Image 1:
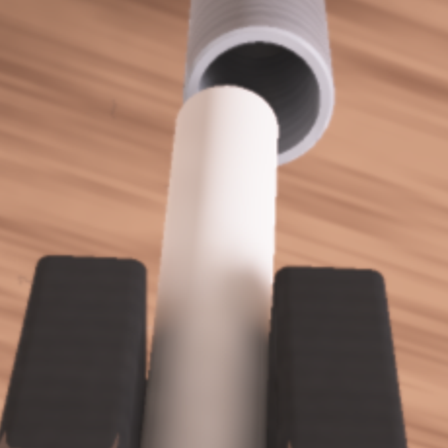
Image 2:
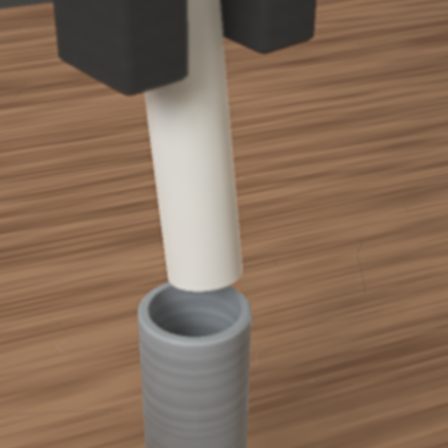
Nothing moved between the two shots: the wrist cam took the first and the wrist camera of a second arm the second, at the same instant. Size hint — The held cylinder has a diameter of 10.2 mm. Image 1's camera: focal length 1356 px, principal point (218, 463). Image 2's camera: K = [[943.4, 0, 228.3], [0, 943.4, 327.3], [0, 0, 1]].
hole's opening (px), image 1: (258, 101)
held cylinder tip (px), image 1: (226, 129)
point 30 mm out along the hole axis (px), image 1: (259, 256)
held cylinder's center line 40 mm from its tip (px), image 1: (204, 428)
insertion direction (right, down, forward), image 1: [0.02, -0.64, 0.76]
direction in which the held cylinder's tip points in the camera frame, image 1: [0.05, -0.77, 0.64]
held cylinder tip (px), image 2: (205, 274)
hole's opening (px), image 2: (194, 308)
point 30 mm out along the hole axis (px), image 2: (192, 100)
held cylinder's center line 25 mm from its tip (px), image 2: (185, 91)
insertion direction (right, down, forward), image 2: [-0.01, 0.79, 0.61]
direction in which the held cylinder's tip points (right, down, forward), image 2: [0.08, 0.87, 0.48]
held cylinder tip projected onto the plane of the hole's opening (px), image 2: (205, 295)
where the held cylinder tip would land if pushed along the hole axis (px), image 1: (226, 113)
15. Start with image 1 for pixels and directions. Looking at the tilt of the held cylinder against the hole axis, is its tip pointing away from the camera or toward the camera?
toward
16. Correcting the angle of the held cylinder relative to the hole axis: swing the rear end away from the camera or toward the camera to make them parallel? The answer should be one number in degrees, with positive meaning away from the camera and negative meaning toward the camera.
-10.2
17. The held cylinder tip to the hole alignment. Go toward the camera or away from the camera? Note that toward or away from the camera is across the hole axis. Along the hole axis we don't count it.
toward
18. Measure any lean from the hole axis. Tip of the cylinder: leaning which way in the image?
Right
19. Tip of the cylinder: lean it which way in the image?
Left
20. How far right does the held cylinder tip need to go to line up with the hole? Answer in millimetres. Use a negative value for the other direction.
3.2
